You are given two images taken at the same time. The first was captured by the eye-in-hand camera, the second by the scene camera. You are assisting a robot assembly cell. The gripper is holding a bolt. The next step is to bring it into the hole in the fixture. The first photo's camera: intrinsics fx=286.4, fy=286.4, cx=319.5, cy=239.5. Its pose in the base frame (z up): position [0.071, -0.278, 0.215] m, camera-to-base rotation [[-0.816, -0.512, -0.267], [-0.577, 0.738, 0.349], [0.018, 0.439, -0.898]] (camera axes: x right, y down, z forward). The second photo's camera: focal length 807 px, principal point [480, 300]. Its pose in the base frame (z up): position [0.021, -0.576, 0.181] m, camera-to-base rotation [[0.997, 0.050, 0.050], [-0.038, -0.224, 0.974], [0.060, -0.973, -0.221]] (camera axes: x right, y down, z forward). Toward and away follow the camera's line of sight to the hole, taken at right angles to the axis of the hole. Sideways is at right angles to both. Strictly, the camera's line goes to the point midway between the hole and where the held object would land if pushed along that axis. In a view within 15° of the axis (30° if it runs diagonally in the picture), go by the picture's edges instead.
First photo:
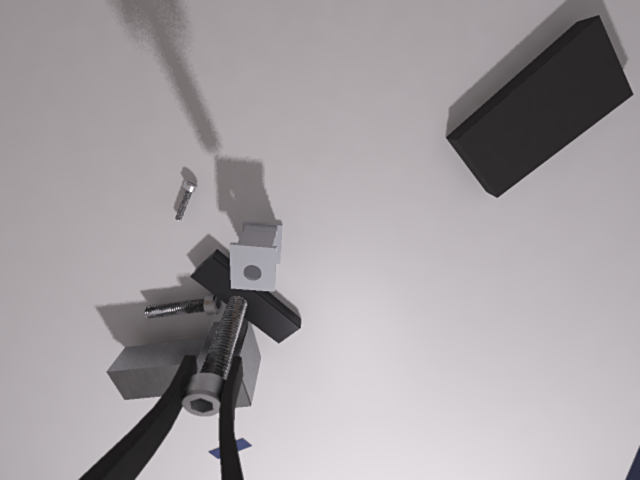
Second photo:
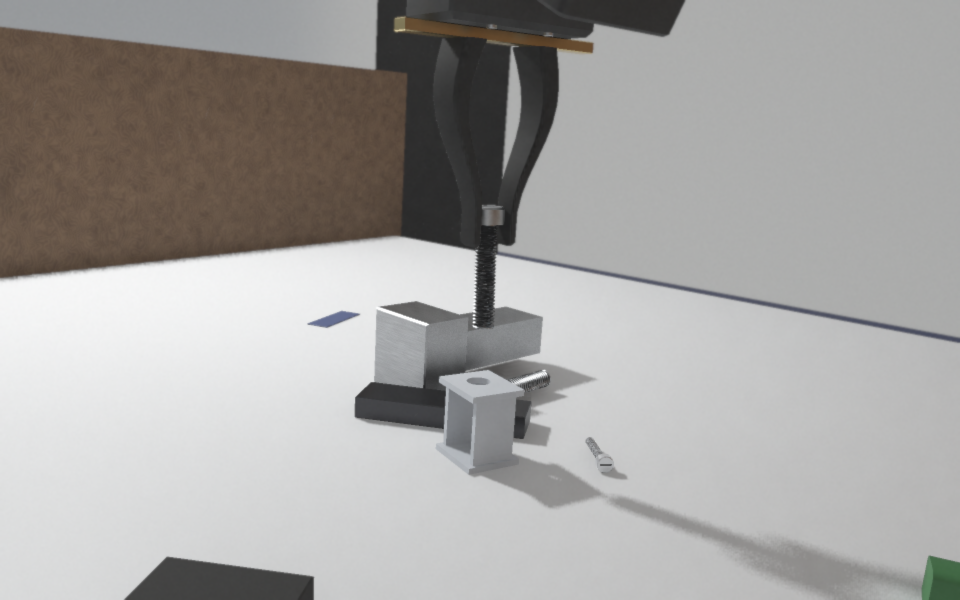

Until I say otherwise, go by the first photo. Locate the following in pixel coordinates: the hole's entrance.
[252, 272]
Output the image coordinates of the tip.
[237, 303]
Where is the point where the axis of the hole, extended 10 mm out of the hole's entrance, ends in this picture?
[249, 280]
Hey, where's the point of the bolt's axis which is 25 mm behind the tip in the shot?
[226, 334]
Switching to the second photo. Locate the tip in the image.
[483, 327]
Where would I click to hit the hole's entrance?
[478, 381]
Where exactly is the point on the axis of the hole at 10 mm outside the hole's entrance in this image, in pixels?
[479, 363]
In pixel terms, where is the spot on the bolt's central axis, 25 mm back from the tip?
[484, 281]
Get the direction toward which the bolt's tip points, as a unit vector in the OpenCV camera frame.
[-0.03, 0.98, 0.18]
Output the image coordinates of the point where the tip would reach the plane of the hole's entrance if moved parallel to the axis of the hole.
[480, 378]
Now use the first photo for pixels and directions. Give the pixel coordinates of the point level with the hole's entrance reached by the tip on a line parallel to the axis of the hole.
[247, 277]
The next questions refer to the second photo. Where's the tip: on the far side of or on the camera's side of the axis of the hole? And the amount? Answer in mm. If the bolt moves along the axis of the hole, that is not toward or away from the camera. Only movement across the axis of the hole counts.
5.4 mm to the far side
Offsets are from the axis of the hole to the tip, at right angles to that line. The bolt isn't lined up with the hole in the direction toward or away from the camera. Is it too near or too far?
Too far
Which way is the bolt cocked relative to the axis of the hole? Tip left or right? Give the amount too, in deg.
2 degrees right
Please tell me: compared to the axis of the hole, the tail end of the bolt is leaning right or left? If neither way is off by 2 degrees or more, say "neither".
neither
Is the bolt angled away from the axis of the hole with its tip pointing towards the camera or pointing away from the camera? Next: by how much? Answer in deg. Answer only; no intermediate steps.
2 degrees towards
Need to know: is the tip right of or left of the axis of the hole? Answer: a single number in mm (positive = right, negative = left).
+0.7
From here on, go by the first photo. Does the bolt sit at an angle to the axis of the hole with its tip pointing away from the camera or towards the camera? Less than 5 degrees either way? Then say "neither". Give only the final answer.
neither
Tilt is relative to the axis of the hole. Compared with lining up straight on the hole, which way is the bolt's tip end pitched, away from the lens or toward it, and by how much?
Toward the lens, 3°
